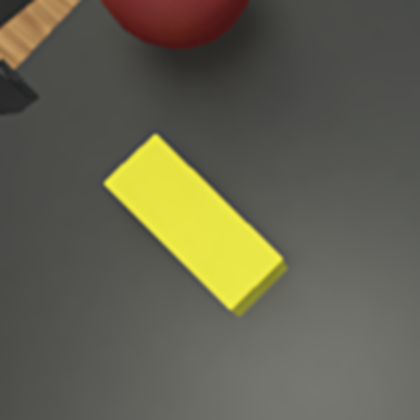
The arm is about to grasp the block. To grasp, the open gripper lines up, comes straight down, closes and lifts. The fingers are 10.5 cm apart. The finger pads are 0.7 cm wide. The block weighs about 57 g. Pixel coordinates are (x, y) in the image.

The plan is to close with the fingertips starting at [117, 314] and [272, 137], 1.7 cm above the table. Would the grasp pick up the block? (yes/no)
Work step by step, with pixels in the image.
Way in: clear.
The fingers overlap it by 0.8 cm from their tips.
Width at the pads: 3.1 cm
Once gripped, the pads press on it about 5° from head-on.
Weight: about 57 g
Center of mass: [197, 227], 0.1 cm horizontally from the middle of where it's gripped
The pads can hold that.
Answer: yes
